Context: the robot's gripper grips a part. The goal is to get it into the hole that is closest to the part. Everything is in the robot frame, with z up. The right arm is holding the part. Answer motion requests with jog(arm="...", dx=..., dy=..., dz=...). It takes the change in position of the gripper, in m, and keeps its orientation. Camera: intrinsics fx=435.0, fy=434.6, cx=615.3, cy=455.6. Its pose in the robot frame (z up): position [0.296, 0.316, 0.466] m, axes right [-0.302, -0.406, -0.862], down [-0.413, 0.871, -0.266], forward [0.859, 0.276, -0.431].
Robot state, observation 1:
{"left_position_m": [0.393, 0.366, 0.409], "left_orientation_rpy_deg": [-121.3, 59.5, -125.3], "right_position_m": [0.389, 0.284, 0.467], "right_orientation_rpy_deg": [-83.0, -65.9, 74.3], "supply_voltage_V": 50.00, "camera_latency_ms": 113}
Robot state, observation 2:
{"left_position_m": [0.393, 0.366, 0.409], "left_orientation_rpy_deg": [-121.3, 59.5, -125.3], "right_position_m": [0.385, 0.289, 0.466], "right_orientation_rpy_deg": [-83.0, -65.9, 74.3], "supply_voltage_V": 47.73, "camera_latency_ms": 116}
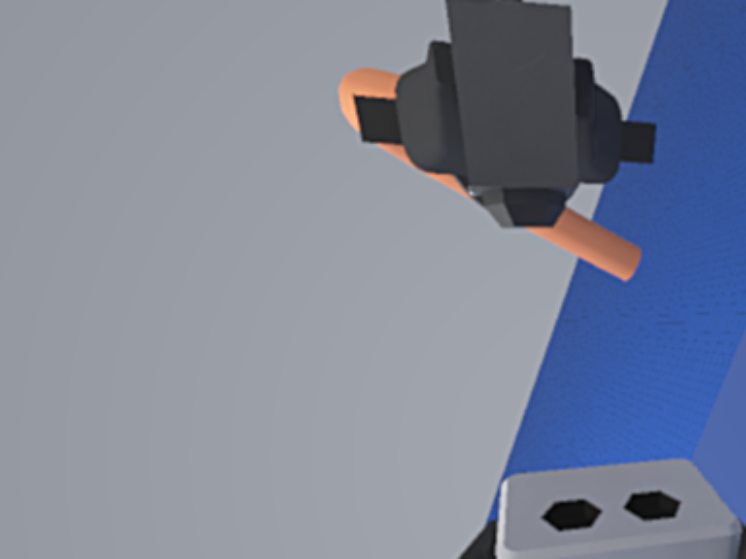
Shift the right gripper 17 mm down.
jog(arm="right", dx=0.000, dy=0.000, dz=-0.017)
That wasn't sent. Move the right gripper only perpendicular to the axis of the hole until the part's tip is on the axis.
jog(arm="right", dx=-0.003, dy=-0.002, dz=-0.004)
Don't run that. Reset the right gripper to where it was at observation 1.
jog(arm="right", dx=0.004, dy=-0.005, dz=0.001)
